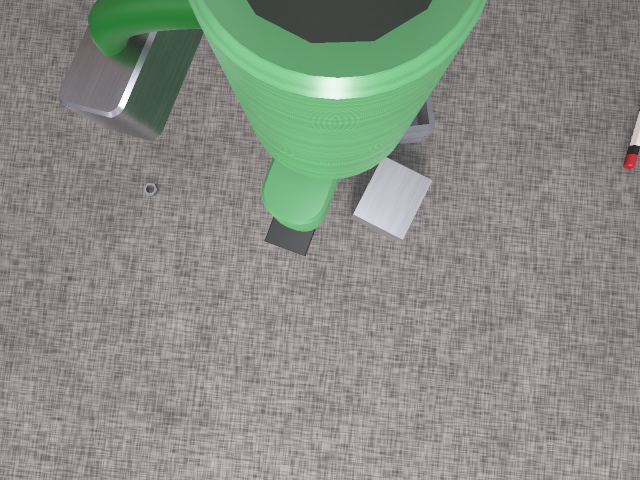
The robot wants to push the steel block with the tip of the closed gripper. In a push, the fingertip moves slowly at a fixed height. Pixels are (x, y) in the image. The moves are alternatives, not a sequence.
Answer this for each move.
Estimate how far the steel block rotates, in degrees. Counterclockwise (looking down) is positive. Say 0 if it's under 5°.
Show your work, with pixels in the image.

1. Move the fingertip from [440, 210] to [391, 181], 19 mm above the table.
Center of mass: [389, 200]
Looking along the push, its line passes 12 mm right of the center of mass.
Pushing on the right turns it counterclockwise.
Answer: 31

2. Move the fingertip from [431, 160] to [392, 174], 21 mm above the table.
Center of mass: [389, 200]
Looking along the push, its line passes 17 mm right of the center of mass.
Pushing on the right turns it counterclockwise.
Answer: 17

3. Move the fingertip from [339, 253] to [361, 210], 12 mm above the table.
Center of mass: [389, 200]
Looking along the push, its line passes 16 mm left of the center of mass.
Pushing on the left turns it clockwise.
Answer: -15
